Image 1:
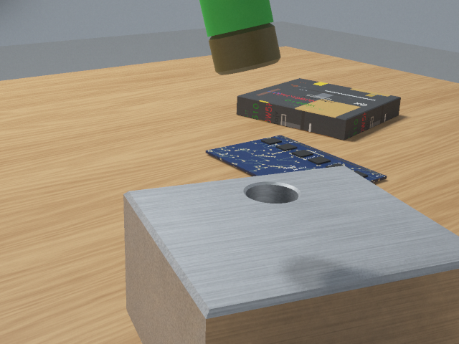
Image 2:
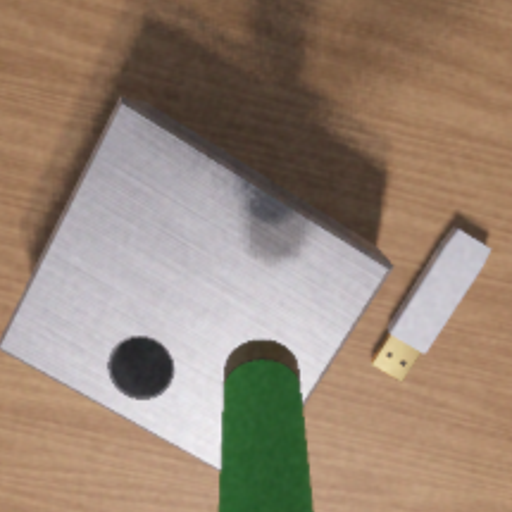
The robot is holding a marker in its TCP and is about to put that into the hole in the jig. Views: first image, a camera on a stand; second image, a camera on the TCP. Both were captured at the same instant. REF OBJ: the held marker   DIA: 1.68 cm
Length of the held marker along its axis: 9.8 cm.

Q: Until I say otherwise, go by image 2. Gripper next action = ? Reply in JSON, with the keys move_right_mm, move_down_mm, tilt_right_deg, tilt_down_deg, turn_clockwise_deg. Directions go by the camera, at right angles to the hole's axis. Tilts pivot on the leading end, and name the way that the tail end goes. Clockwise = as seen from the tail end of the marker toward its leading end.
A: {"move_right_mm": -35.1, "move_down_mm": 12.9, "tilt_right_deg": -2, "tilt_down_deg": -16, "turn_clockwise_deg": 0}
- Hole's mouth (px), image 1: x=272, y=192
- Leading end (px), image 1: x=248, y=68
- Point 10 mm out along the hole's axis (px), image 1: x=273, y=163
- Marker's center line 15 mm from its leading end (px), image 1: x=236, y=8
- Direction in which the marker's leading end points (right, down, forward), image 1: [0.22, 0.95, 0.21]
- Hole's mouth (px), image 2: x=141, y=368
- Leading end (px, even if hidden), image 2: x=261, y=369
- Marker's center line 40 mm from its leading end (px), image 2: x=265, y=484
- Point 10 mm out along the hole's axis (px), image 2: x=135, y=377
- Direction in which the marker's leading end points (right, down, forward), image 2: [-0.03, -0.59, 0.81]
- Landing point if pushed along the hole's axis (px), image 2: x=265, y=323
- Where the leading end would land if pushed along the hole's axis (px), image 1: x=241, y=240
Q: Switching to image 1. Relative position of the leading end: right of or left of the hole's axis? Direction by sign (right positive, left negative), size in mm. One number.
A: -8
